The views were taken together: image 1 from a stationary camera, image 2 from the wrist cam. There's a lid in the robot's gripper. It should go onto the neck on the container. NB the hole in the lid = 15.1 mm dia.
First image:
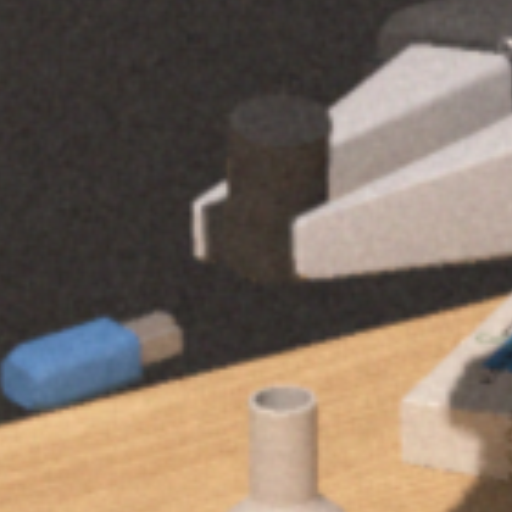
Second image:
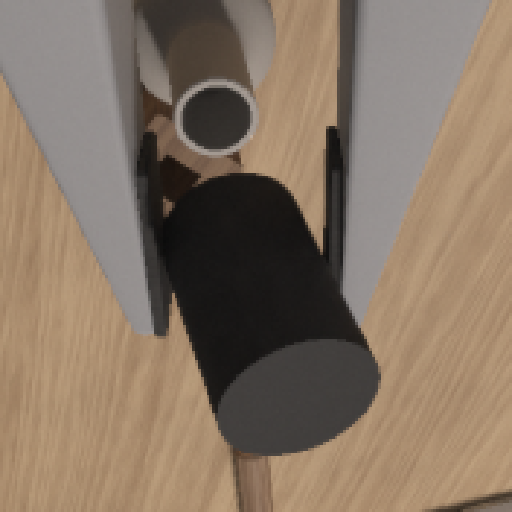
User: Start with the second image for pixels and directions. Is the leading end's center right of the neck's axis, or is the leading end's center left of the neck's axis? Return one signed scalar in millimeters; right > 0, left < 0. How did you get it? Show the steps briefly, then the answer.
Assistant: Leading end at [230, 231], neck at [216, 119]
Gap along the axis ≈ 29.4 mm
Pushed straight on, it lands at [210, 122]
Its miss has a component of 6.3 px left
Scale that way ≈ 6.42 px/mm
Offset = 6.3 / 6.42 = 1.0 mm
Answer: -1.0

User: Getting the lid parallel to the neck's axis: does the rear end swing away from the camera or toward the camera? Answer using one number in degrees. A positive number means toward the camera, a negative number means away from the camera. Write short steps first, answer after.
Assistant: If it were straight, the lid would be seen about 35° from end-on
It's seen about 42° from end-on
Its rear end leans 42 - 35 = 7° away from the camera, so its leading end points toward the camera
Answer: 7

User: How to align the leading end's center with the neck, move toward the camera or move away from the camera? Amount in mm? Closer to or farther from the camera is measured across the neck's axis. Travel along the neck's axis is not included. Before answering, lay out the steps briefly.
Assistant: The second image: leading end at [230, 231], neck at [216, 119]
The first image: leading end at [274, 257], neck at [282, 398]
Let g be the gap along the axis, d the offset away from the second image's camera, and s the offset to the right in the second image
s ≈ -1.0 mm
In the second image it looks 14.4 mm out along the axis: 0.48 g + 0.88 d + 0.01 s = 14.4
In the first image it looks 26.9 mm out along the axis: 0.91 g - 0.33 d - 0.25 s = 26.9
Solving: g = 29.4 mm, d = 0.3 mm
Answer: 0.3 mm toward

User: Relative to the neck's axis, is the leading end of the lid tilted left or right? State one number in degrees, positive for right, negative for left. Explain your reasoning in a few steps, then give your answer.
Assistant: Leading end at [230, 231]
30 mm back along its center line: [299, 399]
If it were straight, that would be at [257, 390]
The difference has a component of 39.8 px right
At about 9.03 px/mm, that's 39.8 / 9.03 = 4.4 mm
Its rear end leans asin(4.4 / 30) = 8° that way, so its leading end points left
Answer: -8
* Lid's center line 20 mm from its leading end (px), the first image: [278, 167]
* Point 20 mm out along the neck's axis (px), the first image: [280, 303]
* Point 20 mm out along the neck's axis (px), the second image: [229, 189]
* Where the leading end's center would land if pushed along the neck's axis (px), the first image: [277, 398]

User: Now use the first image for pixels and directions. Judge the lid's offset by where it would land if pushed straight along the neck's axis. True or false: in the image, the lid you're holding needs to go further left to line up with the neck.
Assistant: False
